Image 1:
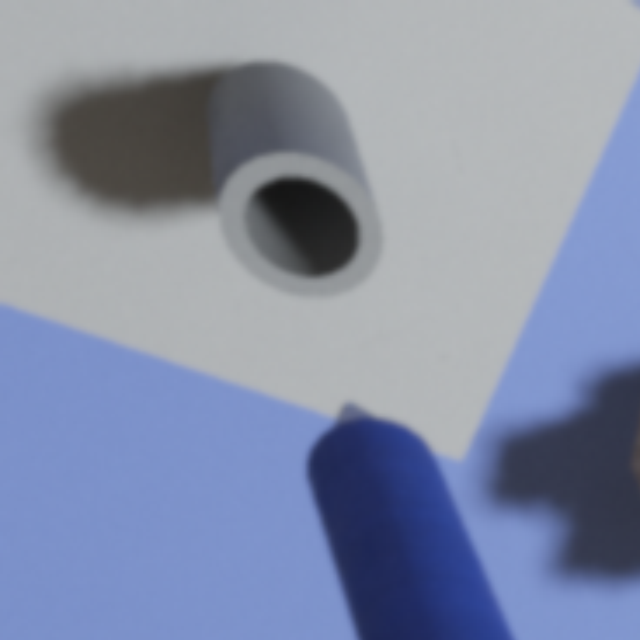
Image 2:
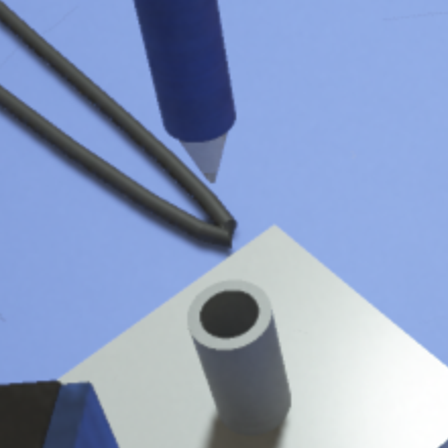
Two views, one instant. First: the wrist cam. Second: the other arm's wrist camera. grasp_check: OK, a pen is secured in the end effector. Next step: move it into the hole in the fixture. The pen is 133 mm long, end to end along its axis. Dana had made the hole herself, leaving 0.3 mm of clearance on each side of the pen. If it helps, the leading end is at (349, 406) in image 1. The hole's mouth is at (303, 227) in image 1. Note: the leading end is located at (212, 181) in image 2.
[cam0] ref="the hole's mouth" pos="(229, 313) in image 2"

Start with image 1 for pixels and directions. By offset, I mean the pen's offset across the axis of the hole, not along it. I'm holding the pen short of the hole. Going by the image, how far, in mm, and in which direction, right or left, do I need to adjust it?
0.6 mm, left
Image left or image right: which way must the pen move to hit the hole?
Image left
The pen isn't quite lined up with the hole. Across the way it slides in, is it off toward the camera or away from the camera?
away
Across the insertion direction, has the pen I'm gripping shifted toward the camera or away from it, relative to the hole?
It has shifted away from the camera.
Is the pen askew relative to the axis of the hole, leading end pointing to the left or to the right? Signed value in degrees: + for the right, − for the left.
-3.5
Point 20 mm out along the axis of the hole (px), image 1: (318, 299)
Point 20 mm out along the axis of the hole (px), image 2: (211, 249)
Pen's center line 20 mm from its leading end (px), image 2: (192, 82)
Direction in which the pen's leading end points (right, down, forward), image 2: [-0.01, 0.65, 0.76]
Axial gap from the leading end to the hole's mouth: 38.0 mm
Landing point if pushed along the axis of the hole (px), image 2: (246, 315)
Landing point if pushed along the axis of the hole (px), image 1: (316, 257)
